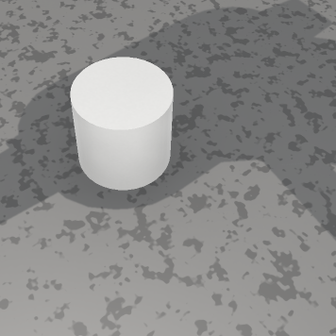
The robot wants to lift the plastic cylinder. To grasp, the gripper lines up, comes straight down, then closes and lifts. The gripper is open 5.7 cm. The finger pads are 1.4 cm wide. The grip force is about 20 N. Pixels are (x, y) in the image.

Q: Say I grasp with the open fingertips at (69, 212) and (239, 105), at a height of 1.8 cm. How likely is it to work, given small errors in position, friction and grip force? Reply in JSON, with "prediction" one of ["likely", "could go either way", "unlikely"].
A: {"prediction": "unlikely"}
